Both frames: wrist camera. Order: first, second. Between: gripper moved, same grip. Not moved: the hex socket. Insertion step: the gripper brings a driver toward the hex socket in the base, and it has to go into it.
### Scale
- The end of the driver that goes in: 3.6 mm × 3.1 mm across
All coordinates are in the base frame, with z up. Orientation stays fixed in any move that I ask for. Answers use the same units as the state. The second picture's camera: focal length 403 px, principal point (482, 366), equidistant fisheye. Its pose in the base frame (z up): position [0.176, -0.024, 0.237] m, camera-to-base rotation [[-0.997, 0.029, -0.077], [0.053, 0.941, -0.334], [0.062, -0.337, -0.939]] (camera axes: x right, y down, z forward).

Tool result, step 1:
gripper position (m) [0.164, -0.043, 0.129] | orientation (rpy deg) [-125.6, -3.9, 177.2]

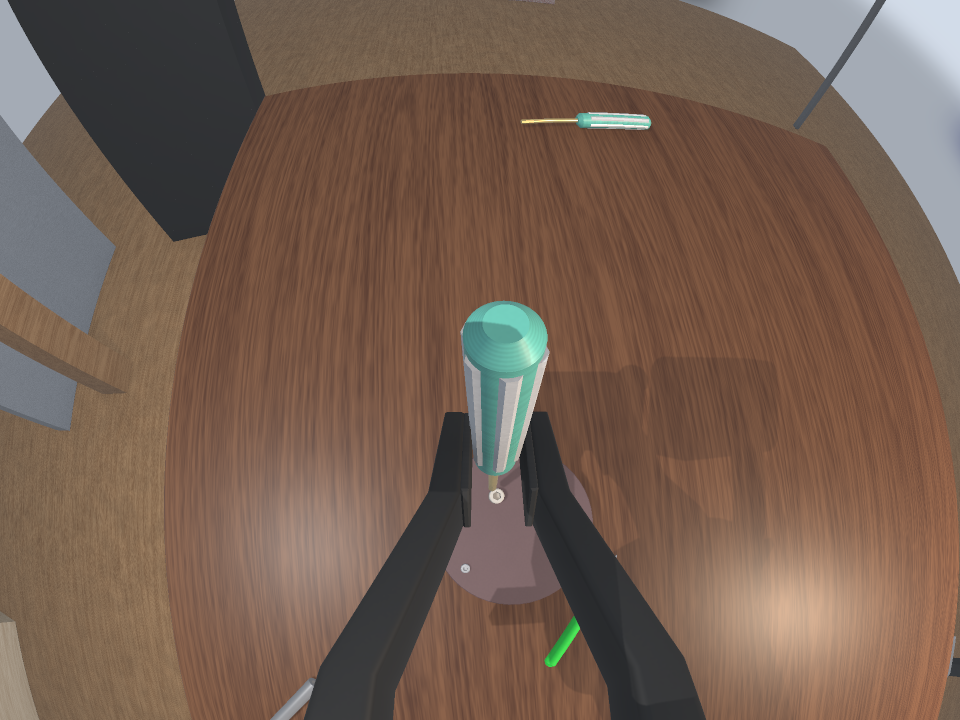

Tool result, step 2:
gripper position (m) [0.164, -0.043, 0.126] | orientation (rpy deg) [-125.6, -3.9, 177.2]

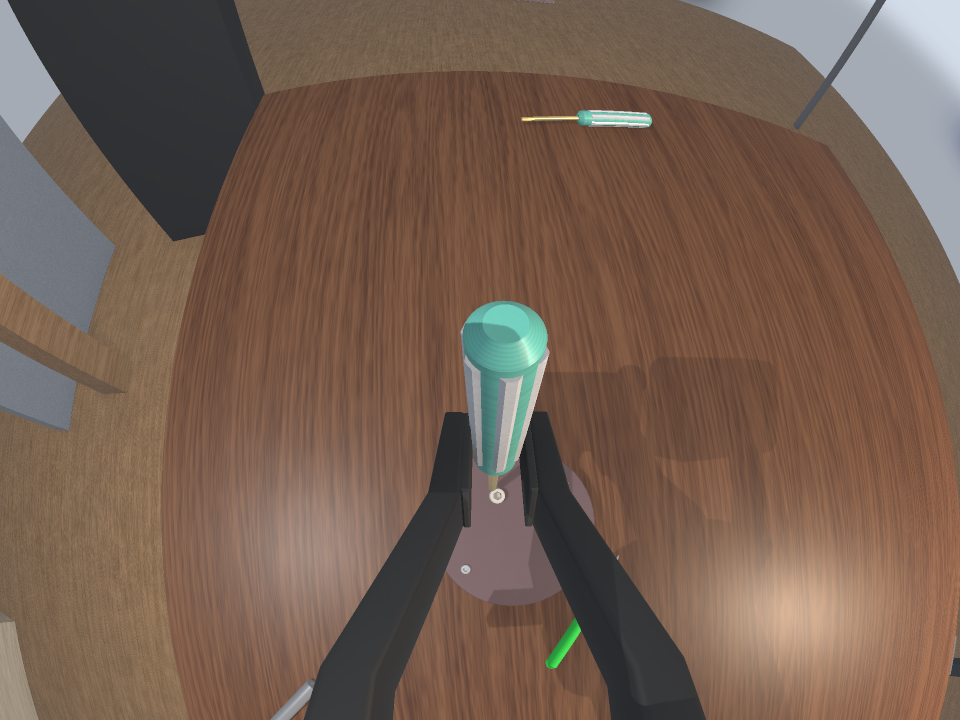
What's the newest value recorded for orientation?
[-125.6, -3.9, 177.2]

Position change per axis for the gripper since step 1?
[0.000, 0.000, -0.003]

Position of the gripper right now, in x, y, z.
[0.164, -0.043, 0.126]

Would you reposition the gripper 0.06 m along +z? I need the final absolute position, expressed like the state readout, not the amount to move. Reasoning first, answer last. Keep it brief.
Now at [0.164, -0.043, 0.126]
Move by [0.000, 0.000, 0.060]
x: 0.164 + 0.000 = 0.164
y: -0.043 + 0.000 = -0.043
z: 0.126 + 0.060 = 0.186
So: [0.164, -0.043, 0.186]
